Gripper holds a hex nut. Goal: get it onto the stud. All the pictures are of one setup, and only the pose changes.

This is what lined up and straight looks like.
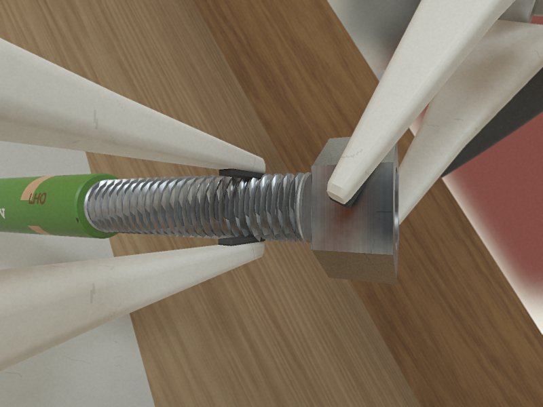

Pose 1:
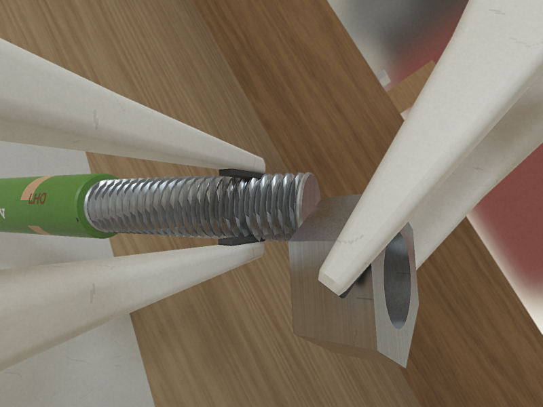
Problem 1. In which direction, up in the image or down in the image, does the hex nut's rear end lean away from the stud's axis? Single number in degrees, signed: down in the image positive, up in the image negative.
-3.0
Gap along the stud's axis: 5.7 mm

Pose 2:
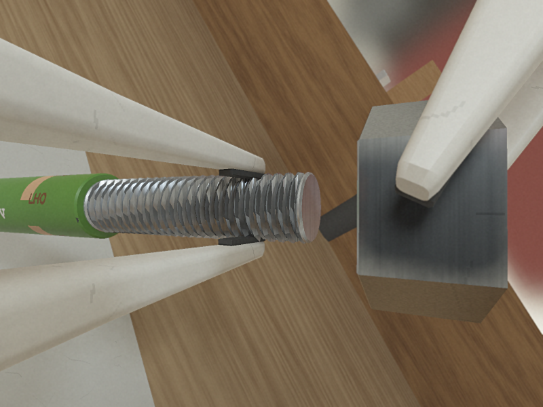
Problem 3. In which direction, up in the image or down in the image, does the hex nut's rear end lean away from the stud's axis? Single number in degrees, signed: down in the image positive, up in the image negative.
0.0
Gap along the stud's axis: 17.8 mm

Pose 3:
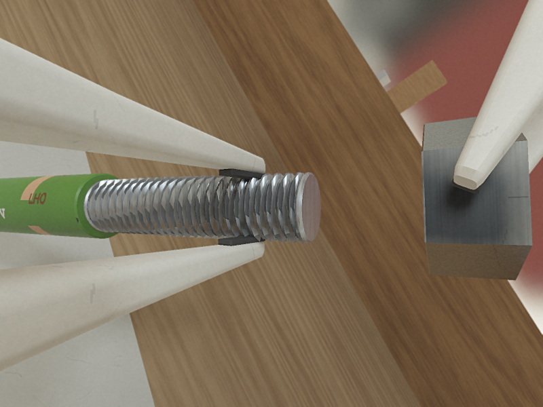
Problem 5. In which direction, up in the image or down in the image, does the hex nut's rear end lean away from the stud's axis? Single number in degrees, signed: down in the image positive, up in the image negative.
-1.9
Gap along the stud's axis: 28.0 mm

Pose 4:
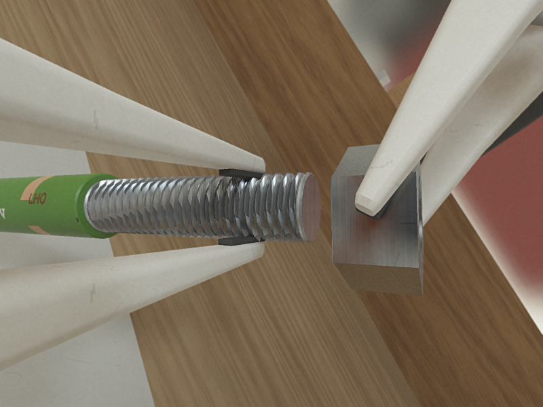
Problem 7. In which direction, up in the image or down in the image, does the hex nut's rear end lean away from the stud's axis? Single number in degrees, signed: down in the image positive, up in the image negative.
-1.4
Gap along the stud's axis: 9.7 mm

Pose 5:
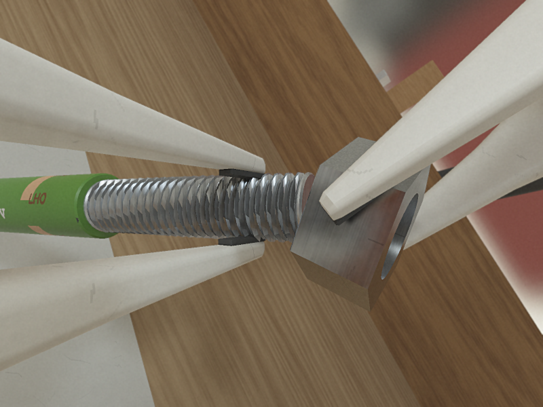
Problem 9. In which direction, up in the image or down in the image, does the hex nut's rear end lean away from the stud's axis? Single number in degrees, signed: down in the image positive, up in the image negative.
19.9
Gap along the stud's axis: 6.6 mm

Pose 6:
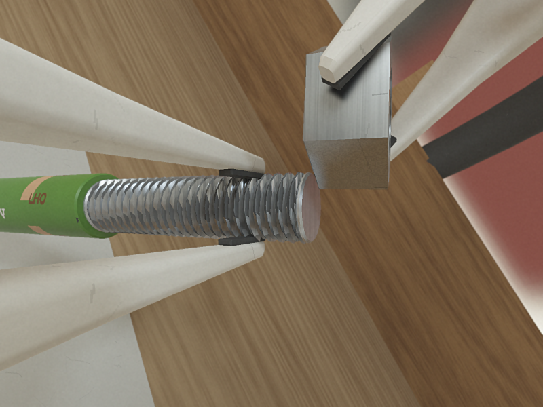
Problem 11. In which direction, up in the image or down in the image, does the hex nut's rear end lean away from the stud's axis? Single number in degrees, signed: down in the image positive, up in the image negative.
1.7
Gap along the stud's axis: 3.0 mm

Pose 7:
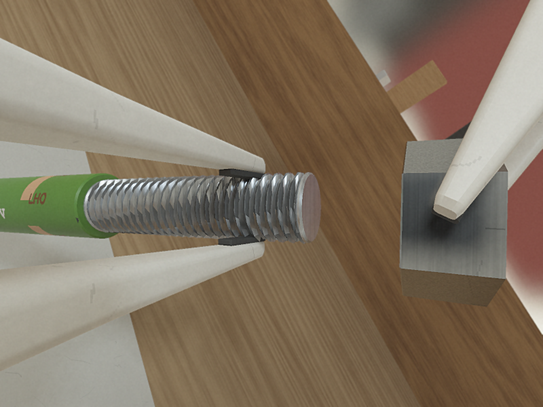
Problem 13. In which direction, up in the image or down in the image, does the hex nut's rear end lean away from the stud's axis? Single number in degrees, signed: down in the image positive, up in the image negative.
1.2
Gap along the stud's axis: 23.0 mm
